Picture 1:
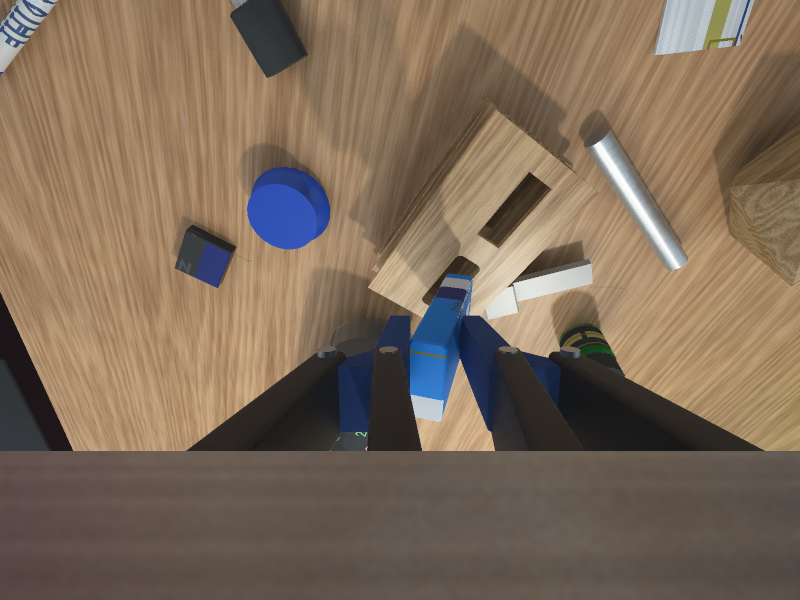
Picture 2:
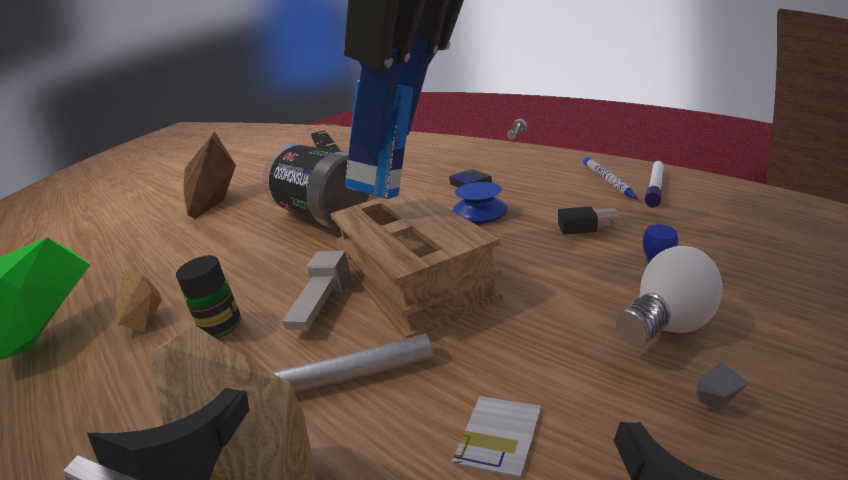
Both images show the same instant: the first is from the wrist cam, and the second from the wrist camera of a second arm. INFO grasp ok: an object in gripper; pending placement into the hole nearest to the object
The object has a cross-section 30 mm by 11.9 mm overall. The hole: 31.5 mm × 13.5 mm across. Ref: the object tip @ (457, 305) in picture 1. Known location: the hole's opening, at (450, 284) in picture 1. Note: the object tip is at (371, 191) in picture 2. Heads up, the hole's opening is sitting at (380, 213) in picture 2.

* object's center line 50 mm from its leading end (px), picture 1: (432, 366)
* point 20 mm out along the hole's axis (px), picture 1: (452, 309)
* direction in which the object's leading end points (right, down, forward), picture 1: [0.27, -0.41, 0.87]
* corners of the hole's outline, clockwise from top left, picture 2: (359, 209), (380, 202), (403, 218), (380, 226)
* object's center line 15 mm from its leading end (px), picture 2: (374, 165)
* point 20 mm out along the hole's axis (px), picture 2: (374, 180)
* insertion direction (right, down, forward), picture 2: [0.13, 0.88, 0.45]
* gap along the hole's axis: 14 mm
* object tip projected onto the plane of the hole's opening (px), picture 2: (375, 215)
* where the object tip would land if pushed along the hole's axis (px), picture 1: (455, 287)
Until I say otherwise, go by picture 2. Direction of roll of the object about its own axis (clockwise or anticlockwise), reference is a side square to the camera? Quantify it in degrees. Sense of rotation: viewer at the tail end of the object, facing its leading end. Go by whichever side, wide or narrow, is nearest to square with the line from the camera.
clockwise, 33.1°
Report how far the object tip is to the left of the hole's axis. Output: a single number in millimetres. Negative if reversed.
3
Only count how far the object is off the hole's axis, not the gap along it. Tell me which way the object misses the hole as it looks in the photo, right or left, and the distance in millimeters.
Left, 3 millimeters
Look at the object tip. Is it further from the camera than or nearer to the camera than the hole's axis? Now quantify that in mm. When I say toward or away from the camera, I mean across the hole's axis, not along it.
nearer, 1 mm
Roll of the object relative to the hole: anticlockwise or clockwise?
anticlockwise
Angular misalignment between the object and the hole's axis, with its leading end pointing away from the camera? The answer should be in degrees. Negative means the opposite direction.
-4.7
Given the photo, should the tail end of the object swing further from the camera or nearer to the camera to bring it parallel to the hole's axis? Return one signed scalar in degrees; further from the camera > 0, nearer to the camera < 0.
-4.7
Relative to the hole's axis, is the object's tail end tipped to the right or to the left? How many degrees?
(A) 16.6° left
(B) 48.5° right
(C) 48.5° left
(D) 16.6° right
D
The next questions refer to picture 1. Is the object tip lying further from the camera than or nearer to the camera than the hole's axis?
further
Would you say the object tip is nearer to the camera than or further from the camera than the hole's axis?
further
